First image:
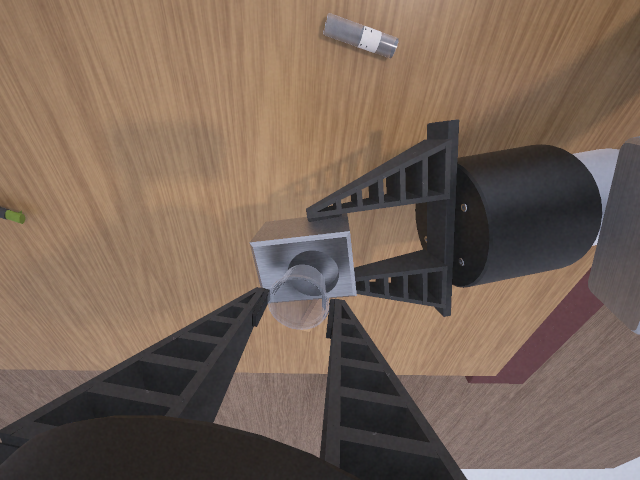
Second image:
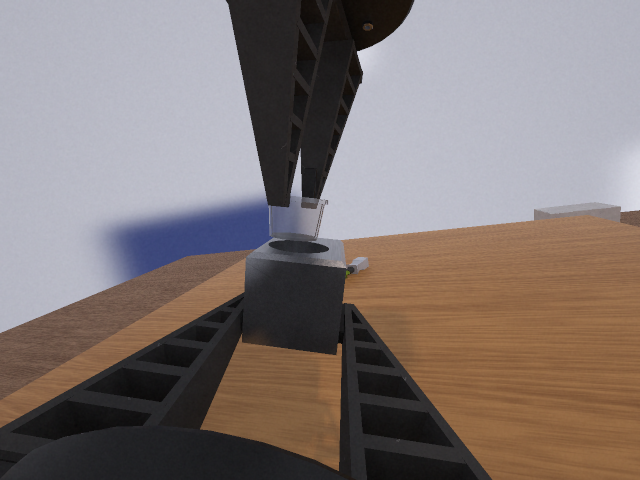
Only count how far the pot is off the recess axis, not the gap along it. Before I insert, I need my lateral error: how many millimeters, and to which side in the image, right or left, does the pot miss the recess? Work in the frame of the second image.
2.9 mm, left

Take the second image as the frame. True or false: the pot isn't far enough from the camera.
False

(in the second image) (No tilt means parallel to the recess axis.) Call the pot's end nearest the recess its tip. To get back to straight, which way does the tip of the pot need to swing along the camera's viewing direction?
Away from the camera

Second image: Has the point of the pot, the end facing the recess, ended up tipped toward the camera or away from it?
Toward the camera

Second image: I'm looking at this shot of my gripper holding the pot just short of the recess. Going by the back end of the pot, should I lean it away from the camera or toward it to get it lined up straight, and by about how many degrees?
Toward the camera, 3°
